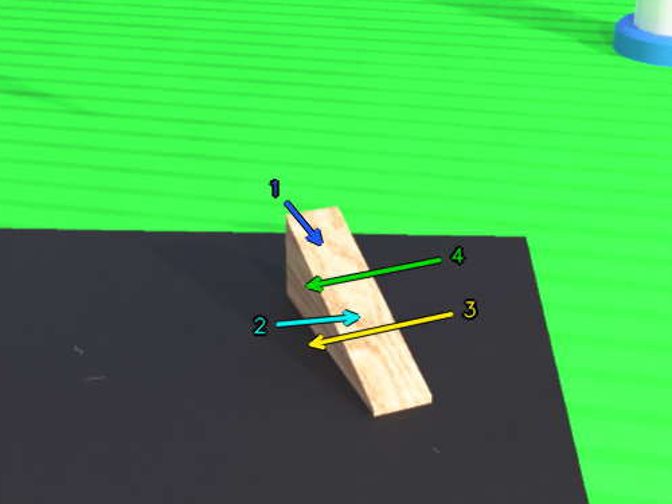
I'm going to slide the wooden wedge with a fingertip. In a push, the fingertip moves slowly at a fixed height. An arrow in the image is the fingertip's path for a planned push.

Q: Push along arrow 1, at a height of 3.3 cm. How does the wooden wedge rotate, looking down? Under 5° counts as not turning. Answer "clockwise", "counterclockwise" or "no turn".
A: no turn
